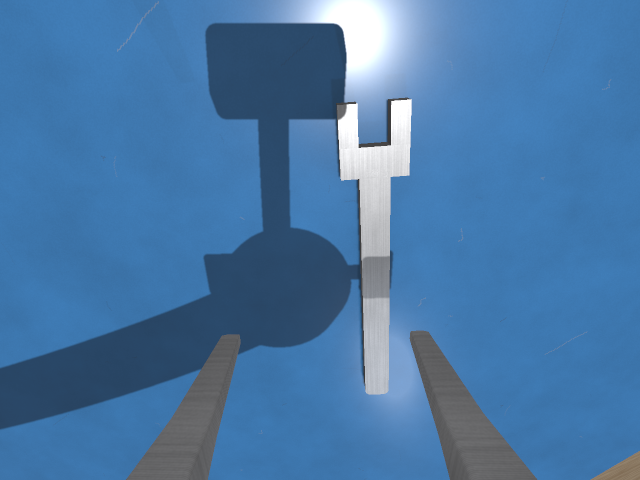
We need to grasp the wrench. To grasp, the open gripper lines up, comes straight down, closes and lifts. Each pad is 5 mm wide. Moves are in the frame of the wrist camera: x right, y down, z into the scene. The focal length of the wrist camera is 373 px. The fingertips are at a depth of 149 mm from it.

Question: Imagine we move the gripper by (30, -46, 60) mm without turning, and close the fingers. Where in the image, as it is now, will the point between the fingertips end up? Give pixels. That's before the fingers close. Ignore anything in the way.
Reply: (376, 226)

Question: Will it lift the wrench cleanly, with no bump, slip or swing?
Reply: Yes

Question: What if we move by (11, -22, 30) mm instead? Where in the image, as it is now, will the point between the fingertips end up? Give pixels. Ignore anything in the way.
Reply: (346, 274)

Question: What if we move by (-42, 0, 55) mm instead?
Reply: (247, 310)

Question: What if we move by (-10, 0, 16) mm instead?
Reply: (302, 327)

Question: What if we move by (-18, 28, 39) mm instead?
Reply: (287, 372)

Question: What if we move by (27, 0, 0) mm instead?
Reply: (392, 337)

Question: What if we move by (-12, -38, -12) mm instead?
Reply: (292, 241)

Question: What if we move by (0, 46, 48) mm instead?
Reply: (323, 399)
